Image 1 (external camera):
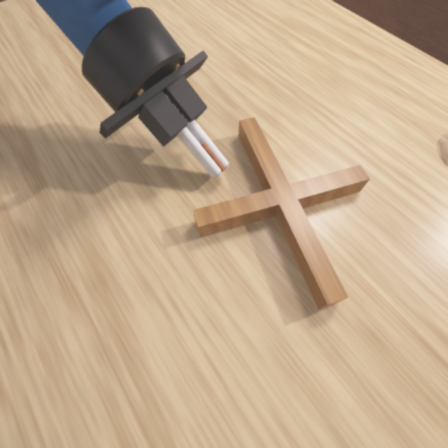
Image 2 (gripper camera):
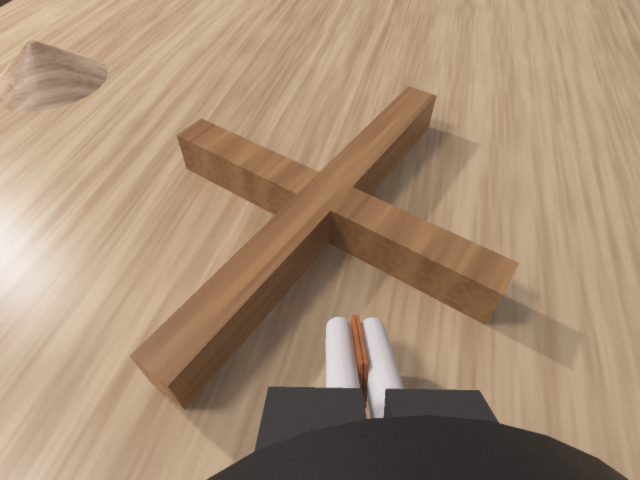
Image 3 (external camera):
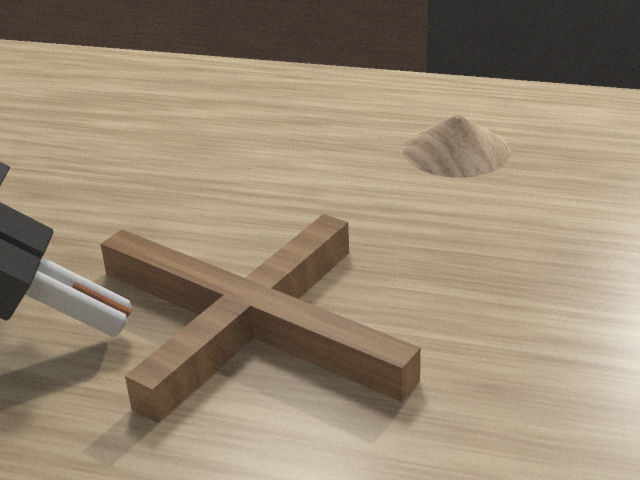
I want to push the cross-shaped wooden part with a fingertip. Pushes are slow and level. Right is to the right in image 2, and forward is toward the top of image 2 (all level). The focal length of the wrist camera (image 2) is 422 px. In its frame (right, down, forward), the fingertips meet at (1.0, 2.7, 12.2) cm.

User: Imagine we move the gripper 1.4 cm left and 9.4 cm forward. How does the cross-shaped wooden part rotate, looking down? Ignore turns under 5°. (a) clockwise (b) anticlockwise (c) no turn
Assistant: c

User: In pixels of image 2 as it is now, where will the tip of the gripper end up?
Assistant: (310, 136)

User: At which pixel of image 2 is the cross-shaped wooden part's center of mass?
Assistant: (324, 207)

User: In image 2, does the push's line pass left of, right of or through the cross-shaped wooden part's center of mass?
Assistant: Through it

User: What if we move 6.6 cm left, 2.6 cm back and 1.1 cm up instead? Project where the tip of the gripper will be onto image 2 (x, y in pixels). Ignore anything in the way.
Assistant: (73, 414)

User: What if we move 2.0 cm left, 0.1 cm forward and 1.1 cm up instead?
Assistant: (283, 310)

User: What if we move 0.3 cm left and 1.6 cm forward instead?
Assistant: (343, 287)

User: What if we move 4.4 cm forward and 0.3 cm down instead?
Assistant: (347, 227)
